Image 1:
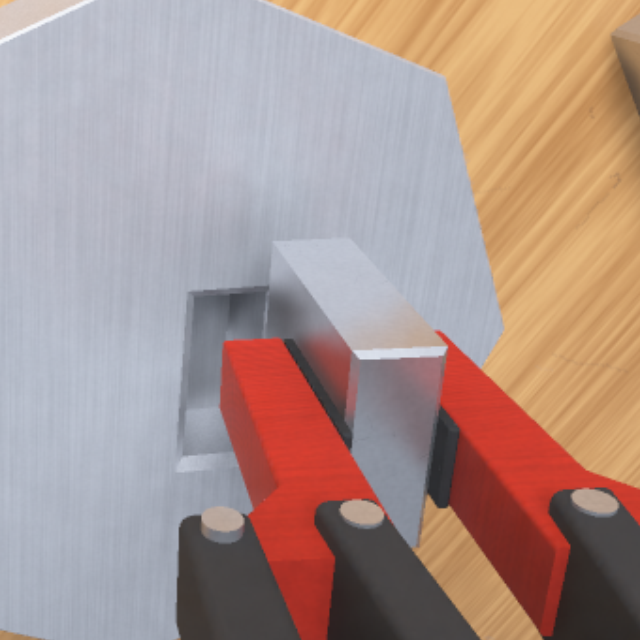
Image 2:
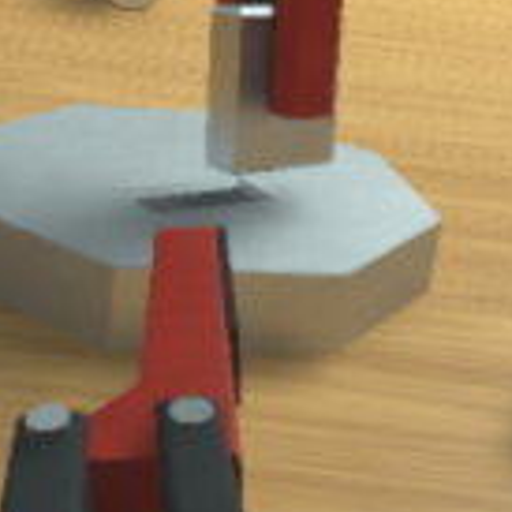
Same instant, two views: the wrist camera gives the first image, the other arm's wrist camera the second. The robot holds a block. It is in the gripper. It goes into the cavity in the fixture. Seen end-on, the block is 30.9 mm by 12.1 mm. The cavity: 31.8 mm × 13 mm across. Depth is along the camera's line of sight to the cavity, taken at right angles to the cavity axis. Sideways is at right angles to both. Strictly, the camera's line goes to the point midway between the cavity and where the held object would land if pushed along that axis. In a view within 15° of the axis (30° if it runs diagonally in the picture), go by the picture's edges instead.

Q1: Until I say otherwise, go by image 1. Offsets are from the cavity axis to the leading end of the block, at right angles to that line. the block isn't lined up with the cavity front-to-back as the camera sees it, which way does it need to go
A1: back, away from the camera
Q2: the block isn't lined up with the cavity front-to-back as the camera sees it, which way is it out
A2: forward, toward the camera
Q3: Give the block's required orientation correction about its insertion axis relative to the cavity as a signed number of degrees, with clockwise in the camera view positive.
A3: 1.8°
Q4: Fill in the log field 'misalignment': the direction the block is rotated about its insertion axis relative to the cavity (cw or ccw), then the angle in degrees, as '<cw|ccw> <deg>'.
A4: ccw 1.8
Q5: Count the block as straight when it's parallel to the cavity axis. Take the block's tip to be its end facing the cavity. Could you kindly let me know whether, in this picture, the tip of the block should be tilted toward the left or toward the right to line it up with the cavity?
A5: The tip should be tilted toward the left.
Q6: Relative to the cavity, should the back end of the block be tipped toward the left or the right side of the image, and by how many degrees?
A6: Toward the right side, 5.7 degrees
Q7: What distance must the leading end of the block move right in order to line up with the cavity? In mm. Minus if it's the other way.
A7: -15.5
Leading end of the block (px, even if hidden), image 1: (301, 325)
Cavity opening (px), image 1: (227, 381)
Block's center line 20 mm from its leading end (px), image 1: (341, 385)
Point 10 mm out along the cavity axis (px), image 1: (248, 410)
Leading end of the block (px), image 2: (269, 165)
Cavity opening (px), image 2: (199, 194)
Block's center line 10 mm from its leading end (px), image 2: (271, 126)
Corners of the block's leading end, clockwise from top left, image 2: (209, 166), (302, 156), (328, 164), (234, 175)
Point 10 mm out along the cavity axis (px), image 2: (203, 156)
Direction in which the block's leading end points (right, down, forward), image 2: [-0.03, 0.98, 0.20]
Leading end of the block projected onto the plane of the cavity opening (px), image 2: (265, 199)
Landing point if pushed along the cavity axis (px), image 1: (279, 302)
